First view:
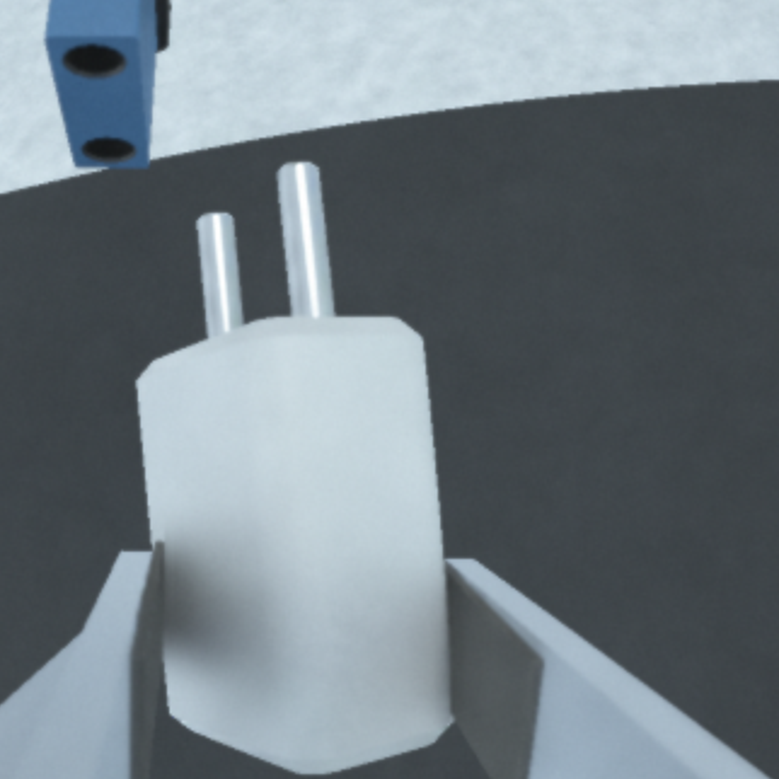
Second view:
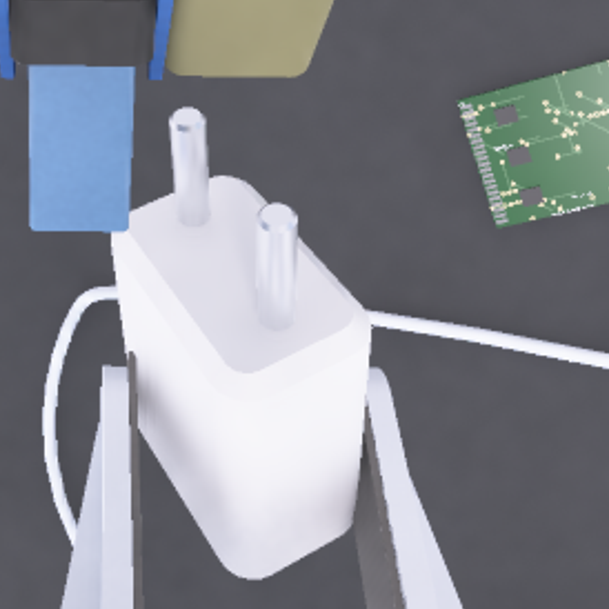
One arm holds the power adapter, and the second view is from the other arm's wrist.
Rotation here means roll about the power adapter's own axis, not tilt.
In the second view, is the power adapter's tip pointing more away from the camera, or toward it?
toward
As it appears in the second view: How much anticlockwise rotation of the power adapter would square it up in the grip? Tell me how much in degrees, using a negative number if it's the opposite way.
-25.9
